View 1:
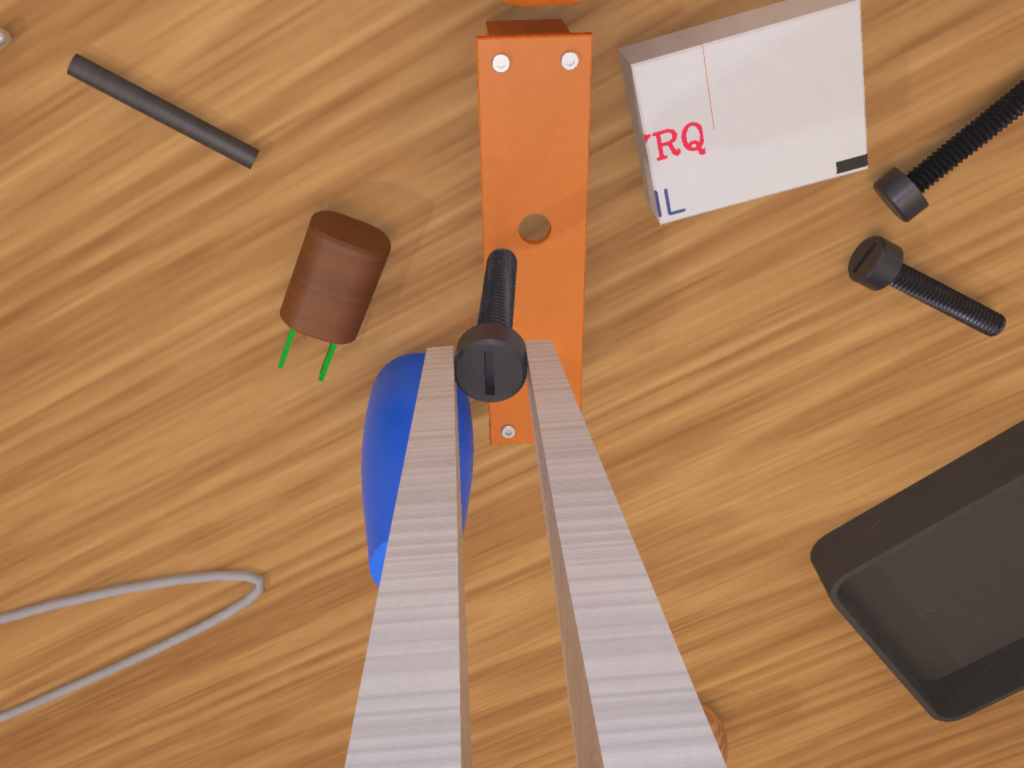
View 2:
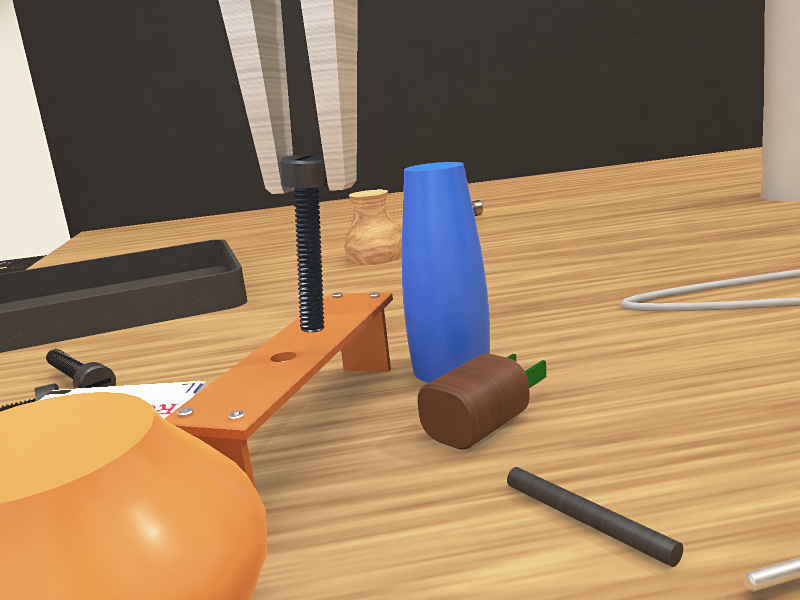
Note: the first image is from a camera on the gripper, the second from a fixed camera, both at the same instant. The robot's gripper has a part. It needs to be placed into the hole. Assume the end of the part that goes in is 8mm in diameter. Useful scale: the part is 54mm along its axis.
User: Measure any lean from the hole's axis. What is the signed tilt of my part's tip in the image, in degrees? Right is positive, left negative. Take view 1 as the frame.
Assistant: 6.1°
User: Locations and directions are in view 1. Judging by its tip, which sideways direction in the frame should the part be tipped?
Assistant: Left
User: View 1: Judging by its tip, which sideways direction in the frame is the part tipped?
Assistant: Right
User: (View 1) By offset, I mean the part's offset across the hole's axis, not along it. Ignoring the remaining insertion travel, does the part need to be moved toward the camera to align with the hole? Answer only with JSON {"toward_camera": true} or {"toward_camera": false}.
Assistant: {"toward_camera": true}
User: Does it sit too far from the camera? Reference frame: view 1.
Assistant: Yes.
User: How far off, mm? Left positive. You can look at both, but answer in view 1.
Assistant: 10 mm
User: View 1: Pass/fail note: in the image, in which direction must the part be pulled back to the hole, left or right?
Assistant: Right
